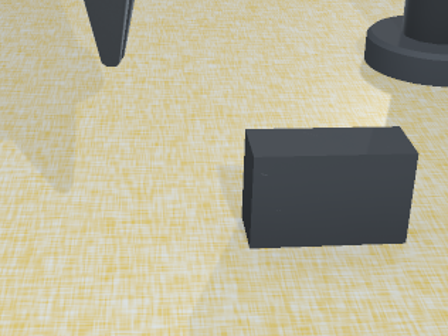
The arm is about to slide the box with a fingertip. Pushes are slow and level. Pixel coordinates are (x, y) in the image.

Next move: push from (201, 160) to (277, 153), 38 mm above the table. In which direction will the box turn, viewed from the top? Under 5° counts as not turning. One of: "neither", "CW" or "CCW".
neither
